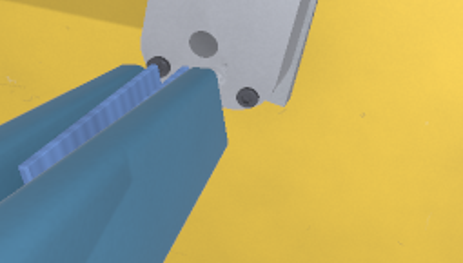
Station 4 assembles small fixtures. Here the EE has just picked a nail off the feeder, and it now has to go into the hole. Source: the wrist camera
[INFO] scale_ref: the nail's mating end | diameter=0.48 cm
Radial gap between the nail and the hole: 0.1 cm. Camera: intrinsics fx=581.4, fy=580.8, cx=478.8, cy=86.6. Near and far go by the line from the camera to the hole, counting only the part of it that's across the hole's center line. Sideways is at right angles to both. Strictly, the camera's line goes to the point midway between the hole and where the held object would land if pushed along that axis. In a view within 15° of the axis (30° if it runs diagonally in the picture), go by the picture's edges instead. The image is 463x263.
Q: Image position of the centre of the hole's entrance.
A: (203, 44)
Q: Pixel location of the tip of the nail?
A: (227, 64)
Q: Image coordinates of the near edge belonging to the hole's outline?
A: (213, 36)
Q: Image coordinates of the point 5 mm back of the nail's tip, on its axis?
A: (219, 73)
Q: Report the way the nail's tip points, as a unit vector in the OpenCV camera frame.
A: [0.01, -0.43, 0.90]
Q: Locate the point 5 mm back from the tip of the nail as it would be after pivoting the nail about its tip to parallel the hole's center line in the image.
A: (219, 72)
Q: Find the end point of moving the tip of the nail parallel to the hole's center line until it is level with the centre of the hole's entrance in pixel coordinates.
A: (229, 63)
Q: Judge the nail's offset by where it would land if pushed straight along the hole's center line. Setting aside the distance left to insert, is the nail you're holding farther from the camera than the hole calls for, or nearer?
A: Nearer
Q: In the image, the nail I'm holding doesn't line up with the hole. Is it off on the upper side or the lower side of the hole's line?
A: lower
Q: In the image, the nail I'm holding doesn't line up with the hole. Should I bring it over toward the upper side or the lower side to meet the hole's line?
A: upper
